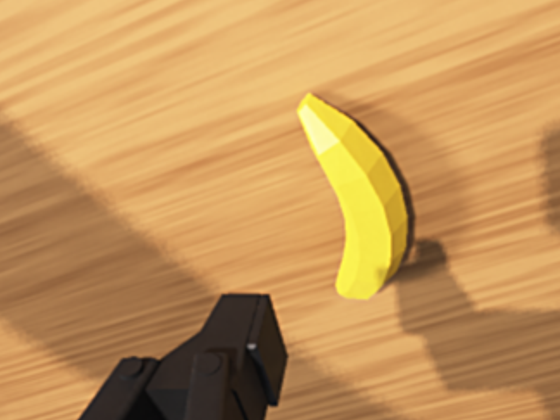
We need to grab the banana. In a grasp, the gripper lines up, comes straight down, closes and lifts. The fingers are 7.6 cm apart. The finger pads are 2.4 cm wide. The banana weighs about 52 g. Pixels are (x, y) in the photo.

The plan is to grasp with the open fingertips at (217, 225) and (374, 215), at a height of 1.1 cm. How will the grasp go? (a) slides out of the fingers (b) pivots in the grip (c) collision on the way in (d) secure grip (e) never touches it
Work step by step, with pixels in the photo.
Way in: a finger hits the banana at (372, 236).
Answer: c
